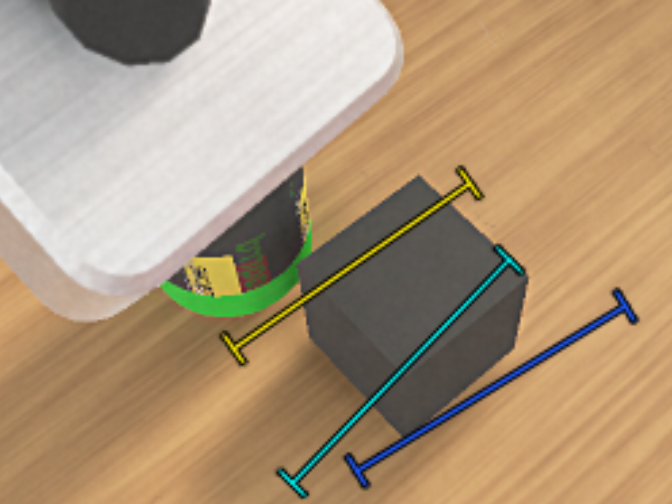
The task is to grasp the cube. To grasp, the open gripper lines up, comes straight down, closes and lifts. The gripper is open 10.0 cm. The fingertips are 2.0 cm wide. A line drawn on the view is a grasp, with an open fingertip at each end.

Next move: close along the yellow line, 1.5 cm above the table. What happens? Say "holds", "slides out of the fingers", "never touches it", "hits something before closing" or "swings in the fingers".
holds
